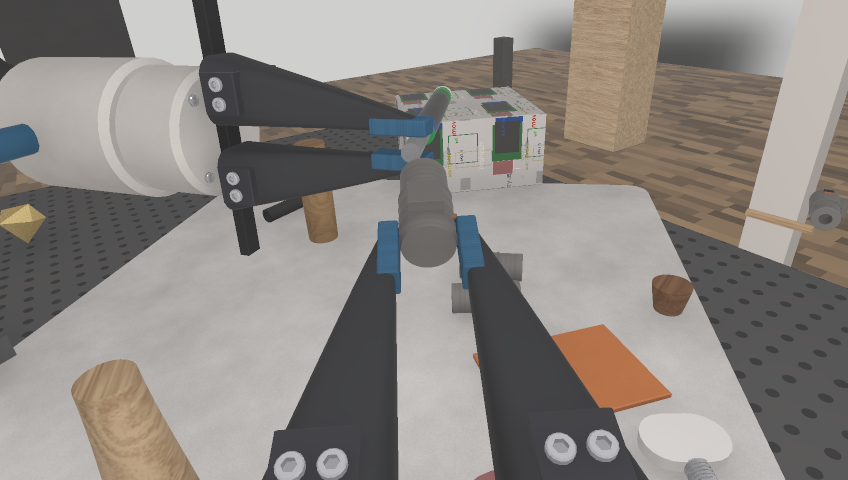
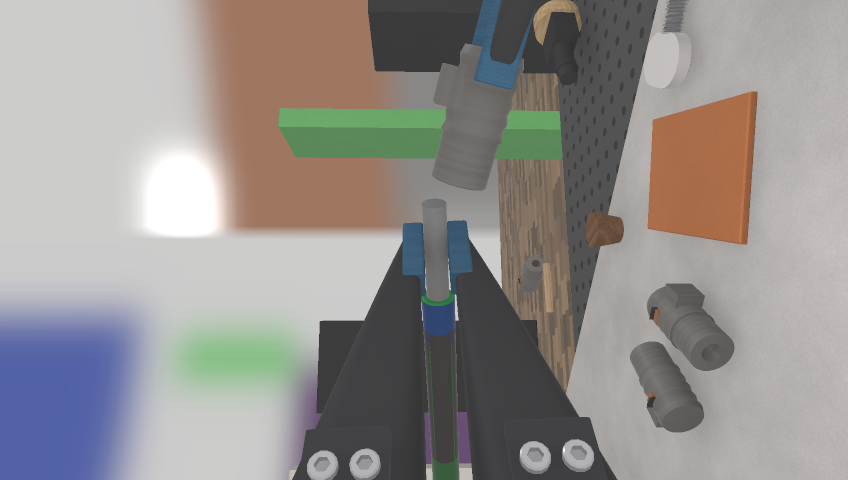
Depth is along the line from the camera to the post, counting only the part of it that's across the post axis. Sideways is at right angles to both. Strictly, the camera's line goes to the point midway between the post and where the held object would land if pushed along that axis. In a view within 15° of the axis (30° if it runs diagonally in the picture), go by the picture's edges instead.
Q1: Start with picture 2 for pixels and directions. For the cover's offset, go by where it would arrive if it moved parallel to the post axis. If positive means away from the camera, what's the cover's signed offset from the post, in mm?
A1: +5 mm
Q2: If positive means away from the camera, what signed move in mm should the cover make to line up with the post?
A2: -5 mm
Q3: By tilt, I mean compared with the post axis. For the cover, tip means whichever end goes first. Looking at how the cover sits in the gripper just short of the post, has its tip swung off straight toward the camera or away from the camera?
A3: Its tip has swung 10° toward the camera.
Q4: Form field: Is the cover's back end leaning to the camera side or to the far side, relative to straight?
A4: The back end leans 10° to the far side.
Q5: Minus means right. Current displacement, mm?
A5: -8 mm
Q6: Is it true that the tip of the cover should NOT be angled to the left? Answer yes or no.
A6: yes
